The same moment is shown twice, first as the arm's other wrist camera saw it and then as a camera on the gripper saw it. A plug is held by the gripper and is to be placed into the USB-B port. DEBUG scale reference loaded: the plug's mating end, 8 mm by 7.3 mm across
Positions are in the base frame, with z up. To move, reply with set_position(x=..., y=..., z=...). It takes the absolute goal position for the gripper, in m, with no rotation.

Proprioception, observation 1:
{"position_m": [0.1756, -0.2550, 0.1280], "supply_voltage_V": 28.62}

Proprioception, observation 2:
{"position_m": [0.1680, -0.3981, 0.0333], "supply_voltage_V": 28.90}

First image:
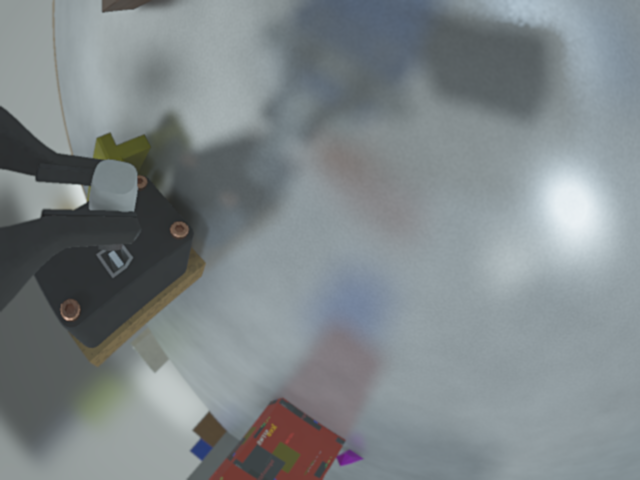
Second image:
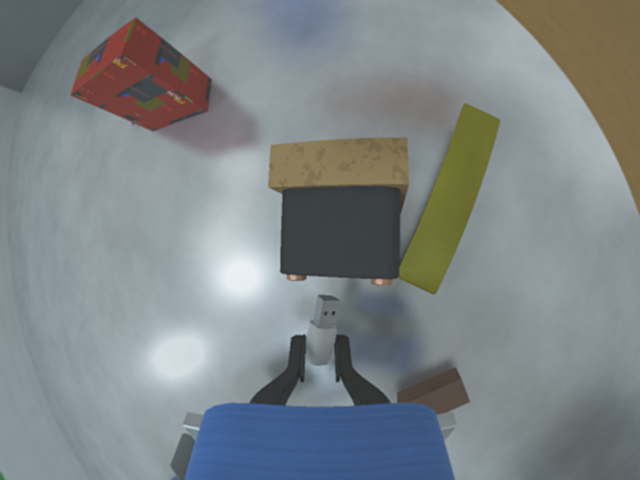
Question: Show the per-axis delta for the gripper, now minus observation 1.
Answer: [-0.0076, -0.1431, -0.0947]
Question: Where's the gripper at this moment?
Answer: [0.1680, -0.3981, 0.0333]
